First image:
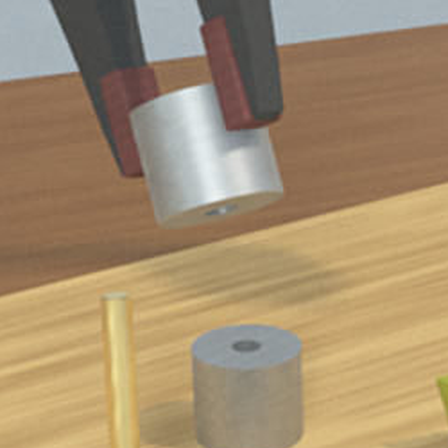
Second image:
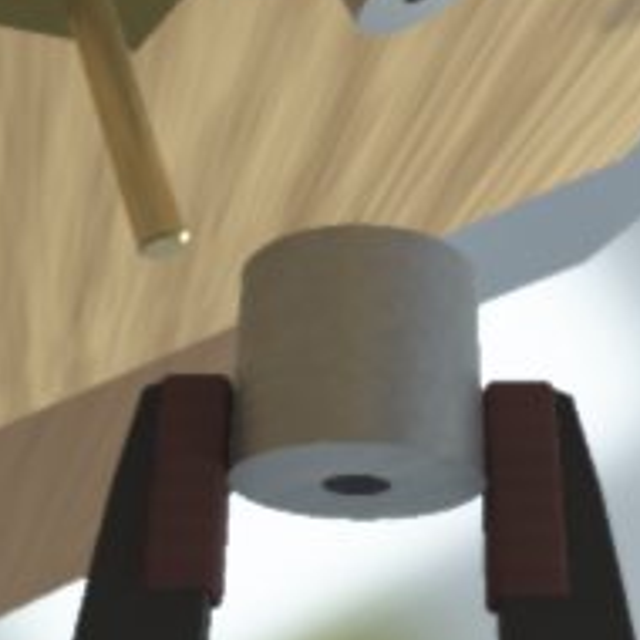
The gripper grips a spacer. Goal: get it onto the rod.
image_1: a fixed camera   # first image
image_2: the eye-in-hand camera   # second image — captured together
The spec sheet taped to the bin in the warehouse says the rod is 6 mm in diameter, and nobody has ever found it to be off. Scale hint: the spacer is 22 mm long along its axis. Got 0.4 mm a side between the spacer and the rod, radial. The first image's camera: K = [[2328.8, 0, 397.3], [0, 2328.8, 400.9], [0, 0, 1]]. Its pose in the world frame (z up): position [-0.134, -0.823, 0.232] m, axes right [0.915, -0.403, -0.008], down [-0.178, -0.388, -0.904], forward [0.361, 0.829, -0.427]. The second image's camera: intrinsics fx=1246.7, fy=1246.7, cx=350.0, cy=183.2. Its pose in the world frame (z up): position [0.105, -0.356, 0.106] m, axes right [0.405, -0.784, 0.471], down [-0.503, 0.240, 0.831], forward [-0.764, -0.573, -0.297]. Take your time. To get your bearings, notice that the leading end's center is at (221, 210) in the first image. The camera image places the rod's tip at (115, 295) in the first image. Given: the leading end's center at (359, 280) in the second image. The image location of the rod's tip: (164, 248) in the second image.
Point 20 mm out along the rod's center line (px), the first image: (109, 192)
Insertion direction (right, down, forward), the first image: [0.03, 0.97, 0.23]
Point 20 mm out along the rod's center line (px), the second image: (212, 404)
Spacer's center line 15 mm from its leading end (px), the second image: (357, 417)
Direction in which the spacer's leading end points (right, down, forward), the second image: [0.02, -0.86, 0.51]
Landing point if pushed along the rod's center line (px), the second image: (309, 152)
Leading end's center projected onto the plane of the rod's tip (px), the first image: (225, 295)
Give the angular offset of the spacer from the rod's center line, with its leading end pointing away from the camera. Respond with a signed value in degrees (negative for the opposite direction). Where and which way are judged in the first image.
-17
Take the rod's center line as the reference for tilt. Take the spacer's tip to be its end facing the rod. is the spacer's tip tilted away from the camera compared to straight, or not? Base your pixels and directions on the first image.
no
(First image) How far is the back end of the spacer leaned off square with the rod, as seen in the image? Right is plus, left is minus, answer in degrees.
-11°
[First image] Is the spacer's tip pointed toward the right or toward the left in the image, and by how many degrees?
Toward the right, 11°
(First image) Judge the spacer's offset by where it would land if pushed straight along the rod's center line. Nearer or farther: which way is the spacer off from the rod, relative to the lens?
Nearer
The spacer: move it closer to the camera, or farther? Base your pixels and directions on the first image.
Farther
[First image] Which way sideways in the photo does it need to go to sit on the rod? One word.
left
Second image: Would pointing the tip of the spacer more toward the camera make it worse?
No
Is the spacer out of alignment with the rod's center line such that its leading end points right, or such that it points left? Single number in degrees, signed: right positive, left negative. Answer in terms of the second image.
20
